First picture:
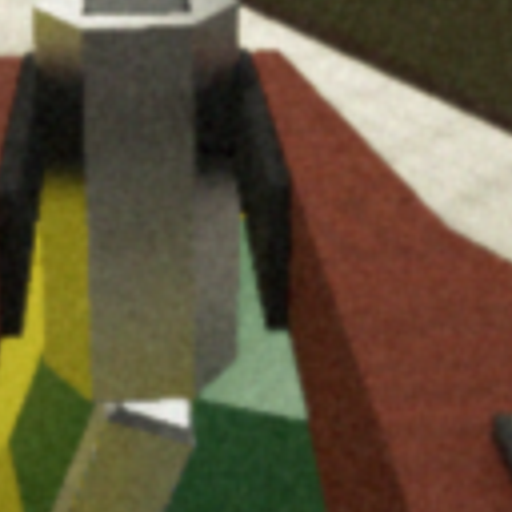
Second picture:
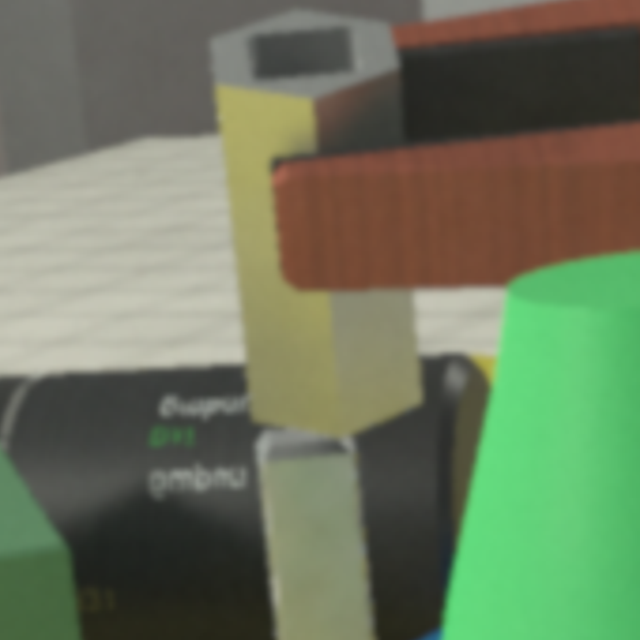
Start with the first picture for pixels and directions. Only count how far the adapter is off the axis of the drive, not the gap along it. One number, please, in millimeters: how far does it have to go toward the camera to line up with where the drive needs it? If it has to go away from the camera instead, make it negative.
-3.9 mm
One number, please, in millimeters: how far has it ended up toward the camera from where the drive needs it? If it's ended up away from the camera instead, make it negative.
+3.9 mm
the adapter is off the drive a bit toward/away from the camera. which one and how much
toward, 3.9 mm
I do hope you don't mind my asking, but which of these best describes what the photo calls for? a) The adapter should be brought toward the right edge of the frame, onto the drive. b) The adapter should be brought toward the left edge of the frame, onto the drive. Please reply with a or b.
a
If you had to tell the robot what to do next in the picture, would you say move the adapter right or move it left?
I'd say move it right.
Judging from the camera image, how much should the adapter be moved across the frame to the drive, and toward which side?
2.6 mm toward the right
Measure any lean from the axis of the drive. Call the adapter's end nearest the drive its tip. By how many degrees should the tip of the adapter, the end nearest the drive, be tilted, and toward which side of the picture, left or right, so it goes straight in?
20° to the left
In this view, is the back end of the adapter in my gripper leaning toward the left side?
Yes
